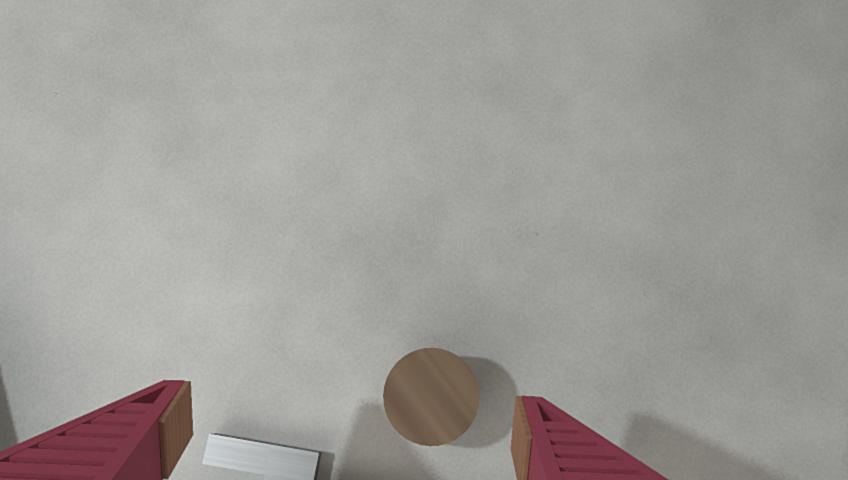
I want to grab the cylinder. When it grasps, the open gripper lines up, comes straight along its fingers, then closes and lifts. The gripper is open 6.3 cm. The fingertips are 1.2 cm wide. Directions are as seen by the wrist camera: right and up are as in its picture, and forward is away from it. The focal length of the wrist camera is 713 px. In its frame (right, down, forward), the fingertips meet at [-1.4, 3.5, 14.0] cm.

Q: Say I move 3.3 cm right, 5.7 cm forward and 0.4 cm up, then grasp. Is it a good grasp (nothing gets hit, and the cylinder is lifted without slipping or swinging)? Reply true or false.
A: true

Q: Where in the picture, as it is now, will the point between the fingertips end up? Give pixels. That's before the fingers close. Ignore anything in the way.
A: [491, 349]

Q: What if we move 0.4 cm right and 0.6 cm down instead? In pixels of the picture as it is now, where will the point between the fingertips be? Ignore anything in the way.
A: [373, 445]

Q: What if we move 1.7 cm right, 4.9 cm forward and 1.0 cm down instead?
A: [433, 406]

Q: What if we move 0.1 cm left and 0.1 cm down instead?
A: [348, 420]
